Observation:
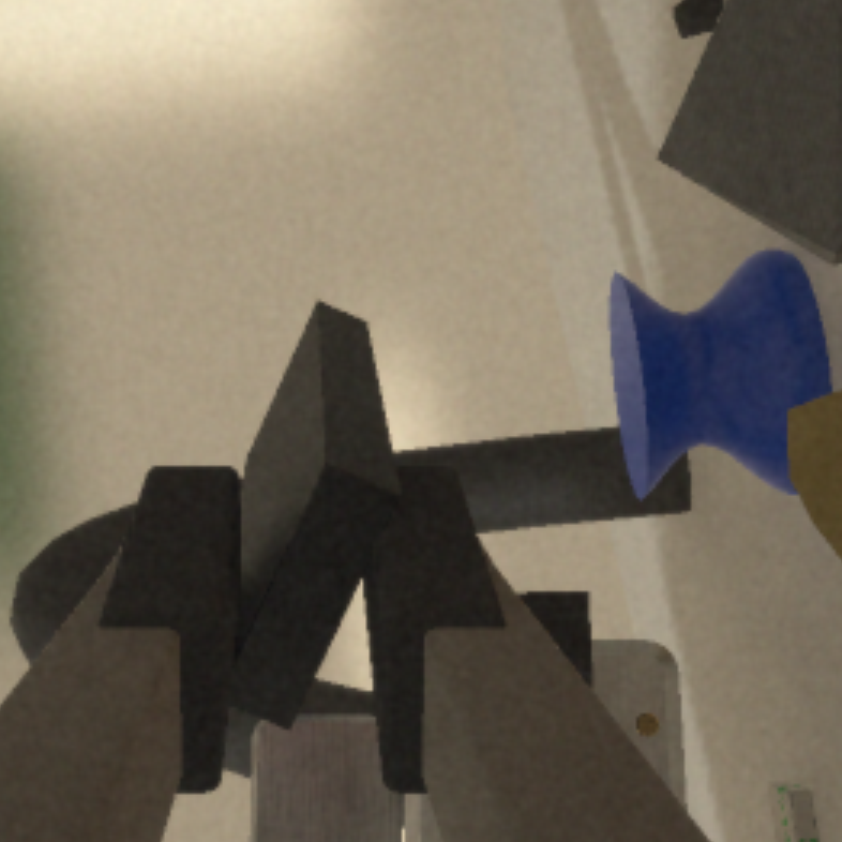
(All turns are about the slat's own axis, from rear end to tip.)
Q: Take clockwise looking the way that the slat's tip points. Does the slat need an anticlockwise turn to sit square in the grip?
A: yes

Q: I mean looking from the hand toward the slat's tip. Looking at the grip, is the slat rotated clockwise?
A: yes
